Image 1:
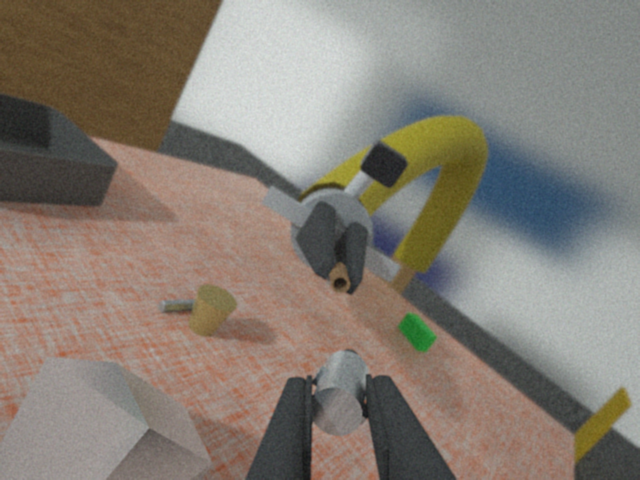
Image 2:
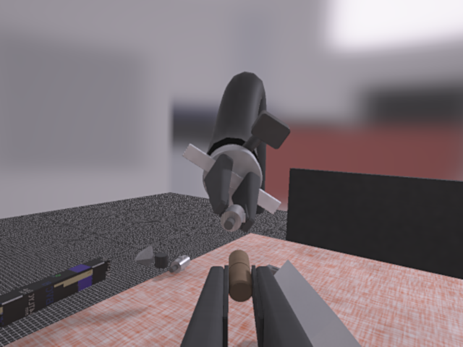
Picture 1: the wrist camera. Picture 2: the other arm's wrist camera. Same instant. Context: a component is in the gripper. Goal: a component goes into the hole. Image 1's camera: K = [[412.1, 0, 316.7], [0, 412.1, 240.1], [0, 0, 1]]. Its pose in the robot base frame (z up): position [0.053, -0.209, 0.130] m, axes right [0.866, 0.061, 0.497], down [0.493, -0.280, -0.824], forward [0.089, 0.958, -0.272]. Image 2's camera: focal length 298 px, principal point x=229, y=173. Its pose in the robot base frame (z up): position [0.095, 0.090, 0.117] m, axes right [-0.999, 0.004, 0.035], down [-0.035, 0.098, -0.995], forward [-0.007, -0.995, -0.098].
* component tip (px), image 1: x=349, y=356
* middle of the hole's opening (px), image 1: x=340, y=284
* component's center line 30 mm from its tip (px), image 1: x=335, y=410
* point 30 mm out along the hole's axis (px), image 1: x=344, y=306
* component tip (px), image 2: x=228, y=225
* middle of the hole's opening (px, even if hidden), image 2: x=238, y=259
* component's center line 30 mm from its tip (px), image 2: x=235, y=214
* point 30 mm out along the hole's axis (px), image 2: x=236, y=231
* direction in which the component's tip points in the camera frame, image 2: [-0.16, 0.10, -0.98]
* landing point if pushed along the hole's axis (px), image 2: x=227, y=273
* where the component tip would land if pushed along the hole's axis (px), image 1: x=341, y=301
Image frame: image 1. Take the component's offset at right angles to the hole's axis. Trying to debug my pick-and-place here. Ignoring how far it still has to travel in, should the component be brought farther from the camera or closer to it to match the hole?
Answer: Closer
